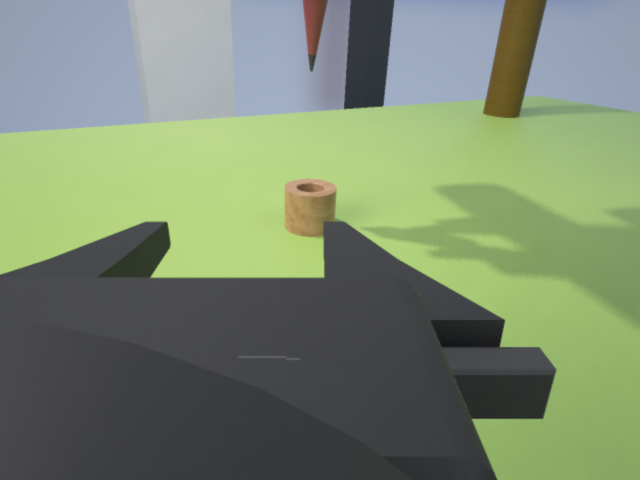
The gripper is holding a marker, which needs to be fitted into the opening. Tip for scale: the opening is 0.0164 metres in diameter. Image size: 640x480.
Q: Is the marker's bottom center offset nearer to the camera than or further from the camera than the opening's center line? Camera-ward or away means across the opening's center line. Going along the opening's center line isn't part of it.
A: Further

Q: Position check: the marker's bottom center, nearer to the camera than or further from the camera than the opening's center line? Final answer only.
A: Further

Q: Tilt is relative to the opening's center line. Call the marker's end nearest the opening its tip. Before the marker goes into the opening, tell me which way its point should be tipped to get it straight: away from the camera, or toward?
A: Toward
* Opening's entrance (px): (310, 187)
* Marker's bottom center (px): (311, 71)
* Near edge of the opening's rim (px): (310, 192)
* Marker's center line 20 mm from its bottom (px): (313, 30)
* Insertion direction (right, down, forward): [-0.04, 0.89, 0.45]
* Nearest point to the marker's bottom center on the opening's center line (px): (314, 72)
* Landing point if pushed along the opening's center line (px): (308, 185)
